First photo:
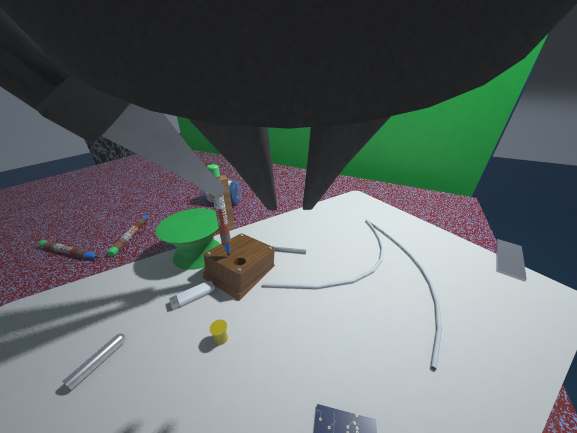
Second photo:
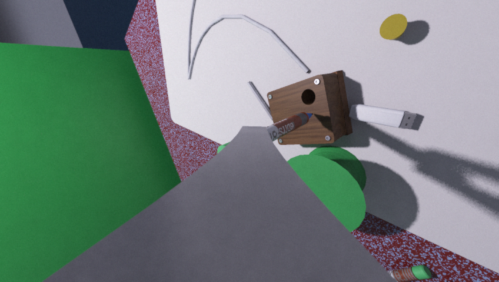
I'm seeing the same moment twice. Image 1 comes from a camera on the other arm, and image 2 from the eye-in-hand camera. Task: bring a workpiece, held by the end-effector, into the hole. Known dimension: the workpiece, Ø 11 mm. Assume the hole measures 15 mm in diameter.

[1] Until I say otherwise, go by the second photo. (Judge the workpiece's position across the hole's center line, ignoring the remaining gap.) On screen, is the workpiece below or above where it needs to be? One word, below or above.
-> below
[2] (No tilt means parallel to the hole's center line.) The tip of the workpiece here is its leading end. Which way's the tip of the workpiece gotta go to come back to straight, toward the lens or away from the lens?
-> Toward
